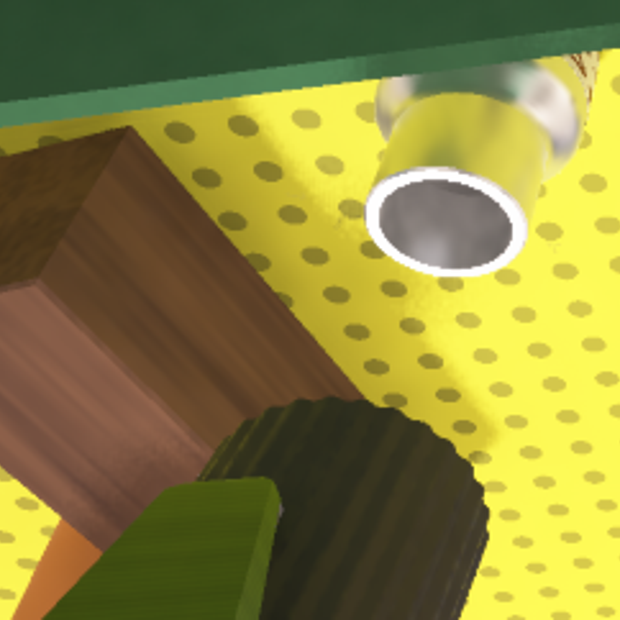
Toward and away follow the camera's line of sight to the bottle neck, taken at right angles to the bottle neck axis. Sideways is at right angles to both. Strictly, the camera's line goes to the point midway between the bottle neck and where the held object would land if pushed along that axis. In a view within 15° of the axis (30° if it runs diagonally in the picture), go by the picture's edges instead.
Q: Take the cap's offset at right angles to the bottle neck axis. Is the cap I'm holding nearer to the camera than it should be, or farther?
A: It's nearer than it should be.

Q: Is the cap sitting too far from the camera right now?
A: No

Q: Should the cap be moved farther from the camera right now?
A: Yes

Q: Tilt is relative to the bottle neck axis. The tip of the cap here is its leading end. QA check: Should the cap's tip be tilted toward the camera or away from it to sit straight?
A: The tip should be tilted 14° toward the camera.

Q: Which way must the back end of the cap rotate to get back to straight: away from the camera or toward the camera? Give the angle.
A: Away from the camera, 14°

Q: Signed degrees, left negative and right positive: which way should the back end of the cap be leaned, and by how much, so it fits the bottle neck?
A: +7°

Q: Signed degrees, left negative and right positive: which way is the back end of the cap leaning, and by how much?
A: -7°
